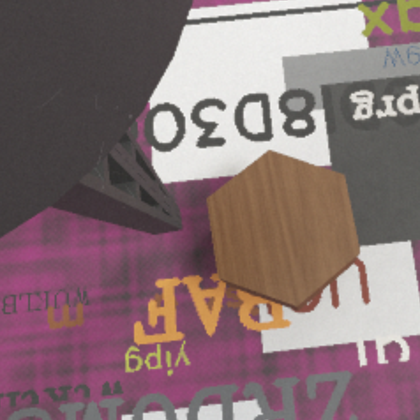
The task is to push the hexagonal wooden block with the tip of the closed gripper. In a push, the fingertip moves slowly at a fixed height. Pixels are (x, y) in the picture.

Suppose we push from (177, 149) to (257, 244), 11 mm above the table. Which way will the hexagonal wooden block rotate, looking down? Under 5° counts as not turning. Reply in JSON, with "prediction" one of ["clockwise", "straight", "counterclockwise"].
{"prediction": "counterclockwise"}
